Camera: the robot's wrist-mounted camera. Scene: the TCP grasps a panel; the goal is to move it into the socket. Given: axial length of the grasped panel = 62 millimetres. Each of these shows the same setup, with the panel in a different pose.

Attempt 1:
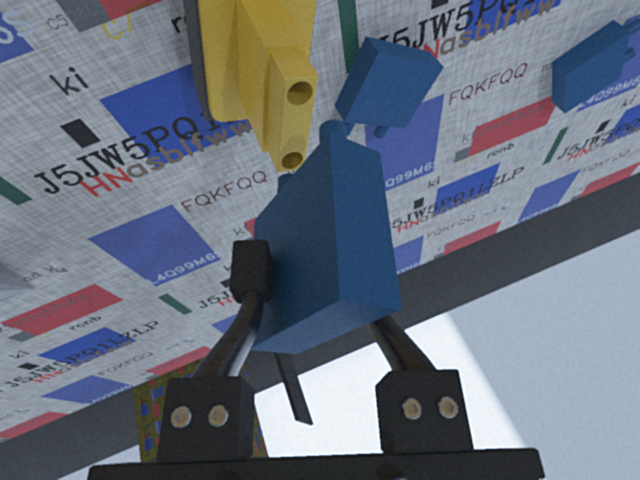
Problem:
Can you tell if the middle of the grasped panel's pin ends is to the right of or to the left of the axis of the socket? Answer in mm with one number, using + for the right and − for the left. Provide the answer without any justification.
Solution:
0.1

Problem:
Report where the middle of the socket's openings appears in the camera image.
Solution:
[295, 130]

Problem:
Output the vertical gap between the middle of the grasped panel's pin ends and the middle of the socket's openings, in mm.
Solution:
14.2 mm

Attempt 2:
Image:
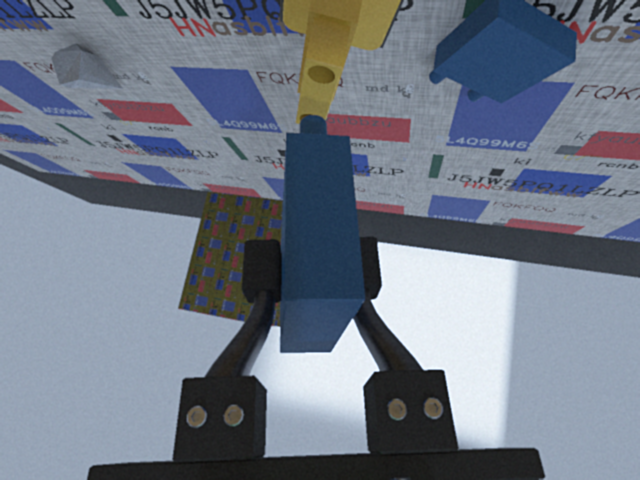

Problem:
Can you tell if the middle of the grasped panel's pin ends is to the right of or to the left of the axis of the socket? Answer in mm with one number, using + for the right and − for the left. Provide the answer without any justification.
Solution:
1.7

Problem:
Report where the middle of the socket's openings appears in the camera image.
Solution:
[315, 99]

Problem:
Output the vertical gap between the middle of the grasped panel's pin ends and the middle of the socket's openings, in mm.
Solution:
22.5 mm

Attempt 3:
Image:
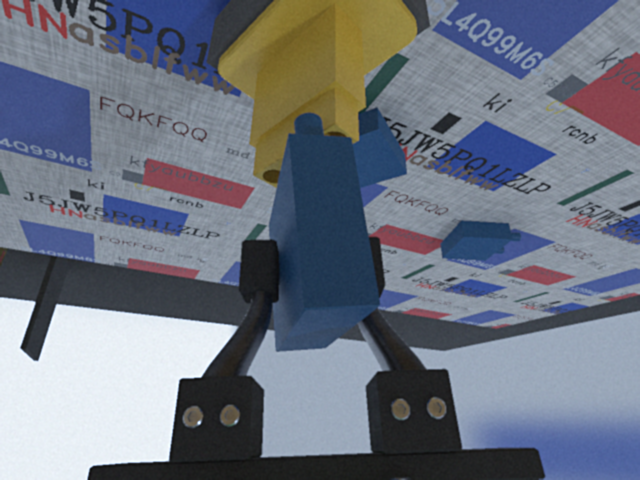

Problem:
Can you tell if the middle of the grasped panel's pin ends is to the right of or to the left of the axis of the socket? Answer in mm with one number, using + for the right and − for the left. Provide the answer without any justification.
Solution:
-1.0

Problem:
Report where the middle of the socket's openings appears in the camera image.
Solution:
[302, 160]

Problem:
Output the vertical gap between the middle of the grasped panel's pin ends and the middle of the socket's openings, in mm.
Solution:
0.7 mm
